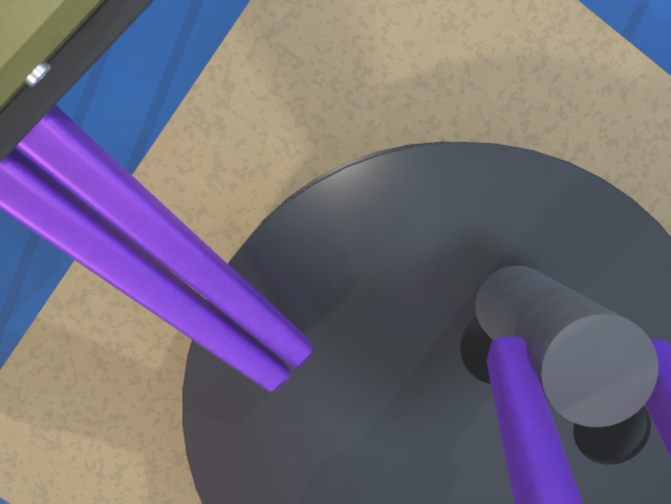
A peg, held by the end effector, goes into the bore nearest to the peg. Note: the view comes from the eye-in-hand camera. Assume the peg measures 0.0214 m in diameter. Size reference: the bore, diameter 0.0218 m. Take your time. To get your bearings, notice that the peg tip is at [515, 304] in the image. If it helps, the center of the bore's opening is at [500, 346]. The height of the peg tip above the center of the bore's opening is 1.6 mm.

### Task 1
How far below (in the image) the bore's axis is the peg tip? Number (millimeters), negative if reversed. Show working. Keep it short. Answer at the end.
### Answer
Leading end at [515, 304], bore at [500, 346]
Gap along the axis ≈ 1.6 mm
Pushed straight in, it lands at [513, 303]
Its miss has a component of 43.5 px up in the image
Scale that way ≈ 3.56 px/mm
Offset = 43.5 / 3.56 = 12.2 mm
Answer: -12.2

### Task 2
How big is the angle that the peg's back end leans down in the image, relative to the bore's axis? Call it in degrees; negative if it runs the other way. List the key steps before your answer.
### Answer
Leading end at [515, 304]
50 mm back along its center line: [589, 363]
If it were straight, that would be at [588, 371]
The difference has a component of 7.7 px up in the image
At about 5.02 px/mm, that's 7.7 / 5.02 = 1.5 mm
Its back end leans asin(1.5 / 50) = 2° that way, so its leading end points down in the image
Answer: -2

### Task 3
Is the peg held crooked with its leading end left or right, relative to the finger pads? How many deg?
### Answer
0 degrees

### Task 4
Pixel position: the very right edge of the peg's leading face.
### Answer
[555, 304]

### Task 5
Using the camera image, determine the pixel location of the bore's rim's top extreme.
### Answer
[501, 308]

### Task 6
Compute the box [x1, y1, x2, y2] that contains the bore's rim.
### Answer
[460, 308, 539, 384]

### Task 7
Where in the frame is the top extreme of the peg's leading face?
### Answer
[516, 265]

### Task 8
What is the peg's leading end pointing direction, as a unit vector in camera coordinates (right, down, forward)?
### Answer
[-0.01, -0.14, 0.99]

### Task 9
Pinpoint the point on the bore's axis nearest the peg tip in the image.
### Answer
[501, 348]
